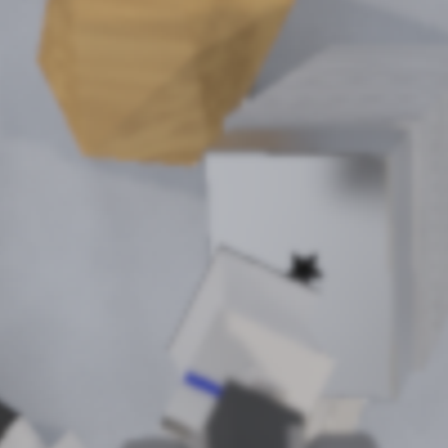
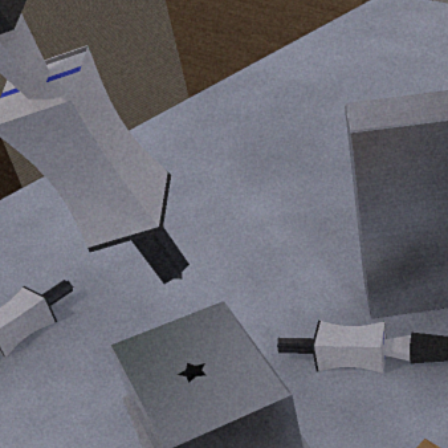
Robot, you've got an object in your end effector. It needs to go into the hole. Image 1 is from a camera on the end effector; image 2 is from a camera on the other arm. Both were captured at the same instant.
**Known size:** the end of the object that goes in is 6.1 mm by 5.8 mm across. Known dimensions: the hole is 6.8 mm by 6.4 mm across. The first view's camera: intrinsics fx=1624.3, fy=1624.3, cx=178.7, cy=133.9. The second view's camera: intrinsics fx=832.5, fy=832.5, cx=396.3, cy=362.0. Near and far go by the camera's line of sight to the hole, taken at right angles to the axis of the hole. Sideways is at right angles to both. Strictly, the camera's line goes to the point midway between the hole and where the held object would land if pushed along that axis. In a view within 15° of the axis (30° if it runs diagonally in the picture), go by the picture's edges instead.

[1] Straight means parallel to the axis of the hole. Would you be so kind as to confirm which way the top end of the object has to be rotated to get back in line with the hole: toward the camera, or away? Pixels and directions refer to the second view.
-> Away

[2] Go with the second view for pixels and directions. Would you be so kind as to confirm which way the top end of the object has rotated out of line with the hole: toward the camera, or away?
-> Toward

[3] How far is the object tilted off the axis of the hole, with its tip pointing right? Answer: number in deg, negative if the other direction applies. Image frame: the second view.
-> 15

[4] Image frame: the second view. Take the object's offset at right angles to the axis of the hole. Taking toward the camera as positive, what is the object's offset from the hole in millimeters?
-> 6 mm

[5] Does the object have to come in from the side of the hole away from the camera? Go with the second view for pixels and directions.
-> No

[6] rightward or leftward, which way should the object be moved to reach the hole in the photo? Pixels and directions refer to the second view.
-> leftward

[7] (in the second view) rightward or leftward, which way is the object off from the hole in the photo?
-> rightward

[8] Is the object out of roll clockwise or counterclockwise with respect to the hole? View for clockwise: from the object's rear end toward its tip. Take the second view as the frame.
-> clockwise

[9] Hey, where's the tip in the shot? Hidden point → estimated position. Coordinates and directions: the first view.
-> x=242, y=285

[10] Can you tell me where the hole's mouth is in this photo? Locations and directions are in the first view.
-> x=304, y=269

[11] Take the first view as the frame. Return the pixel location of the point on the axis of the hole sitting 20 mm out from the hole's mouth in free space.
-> x=271, y=309

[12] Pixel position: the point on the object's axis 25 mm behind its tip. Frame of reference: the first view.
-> x=244, y=345

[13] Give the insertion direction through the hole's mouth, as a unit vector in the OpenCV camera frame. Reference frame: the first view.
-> [0.30, -0.20, 0.93]

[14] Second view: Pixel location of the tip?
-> x=174, y=272

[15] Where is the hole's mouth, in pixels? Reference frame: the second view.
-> x=193, y=371

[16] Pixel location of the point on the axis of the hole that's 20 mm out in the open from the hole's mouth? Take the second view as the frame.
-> x=170, y=300

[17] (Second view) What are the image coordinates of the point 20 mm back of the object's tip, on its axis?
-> x=117, y=193

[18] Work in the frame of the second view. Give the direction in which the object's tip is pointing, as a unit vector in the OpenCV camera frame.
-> [0.29, 0.59, 0.75]

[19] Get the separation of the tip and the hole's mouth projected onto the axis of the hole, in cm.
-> 3.0 cm

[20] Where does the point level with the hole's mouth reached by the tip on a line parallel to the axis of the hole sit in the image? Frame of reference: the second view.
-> x=209, y=386

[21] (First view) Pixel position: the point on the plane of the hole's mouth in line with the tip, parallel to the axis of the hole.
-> x=295, y=228
